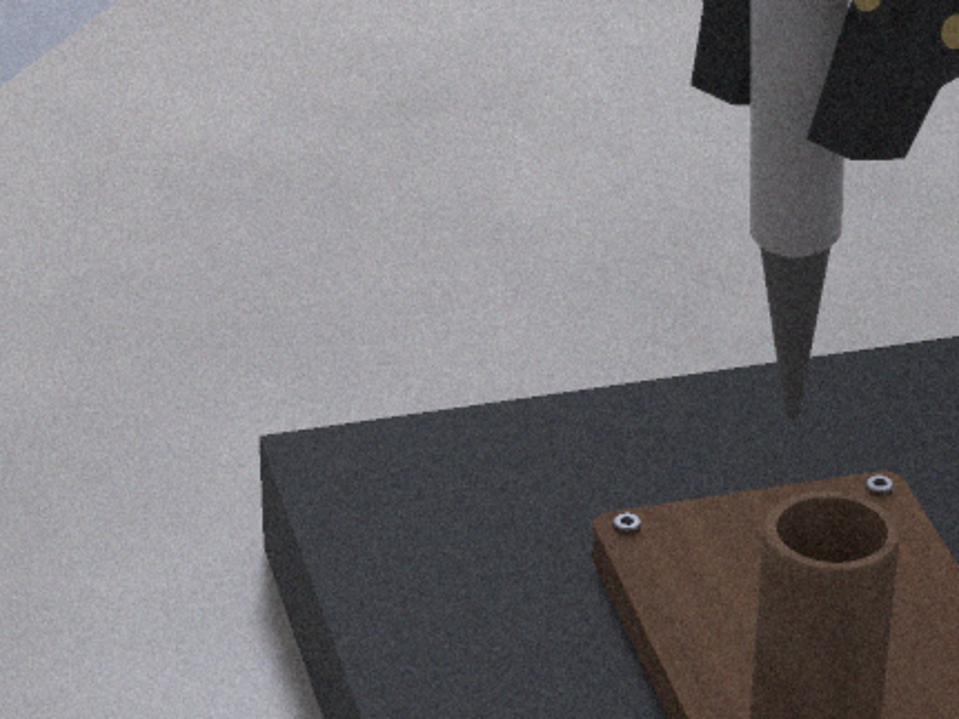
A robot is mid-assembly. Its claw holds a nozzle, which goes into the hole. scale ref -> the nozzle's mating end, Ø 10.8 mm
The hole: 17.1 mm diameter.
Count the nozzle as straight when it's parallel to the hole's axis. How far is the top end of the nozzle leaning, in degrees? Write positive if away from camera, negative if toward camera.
-4°

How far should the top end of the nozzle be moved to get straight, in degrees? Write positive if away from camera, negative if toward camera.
+4°

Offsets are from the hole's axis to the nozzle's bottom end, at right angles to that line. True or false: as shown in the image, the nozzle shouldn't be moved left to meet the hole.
True

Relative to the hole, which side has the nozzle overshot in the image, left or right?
Left

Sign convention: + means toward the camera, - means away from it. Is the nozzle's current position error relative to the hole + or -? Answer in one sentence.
The error is -.

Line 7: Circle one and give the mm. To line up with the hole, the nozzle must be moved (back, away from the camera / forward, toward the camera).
Forward, toward the camera, 4 mm

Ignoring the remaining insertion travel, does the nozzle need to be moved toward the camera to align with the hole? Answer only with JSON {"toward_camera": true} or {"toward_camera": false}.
{"toward_camera": true}

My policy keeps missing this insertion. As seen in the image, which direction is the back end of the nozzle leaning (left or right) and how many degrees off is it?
Left, 3 degrees

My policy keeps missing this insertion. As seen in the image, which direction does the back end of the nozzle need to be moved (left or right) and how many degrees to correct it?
Right, 3 degrees
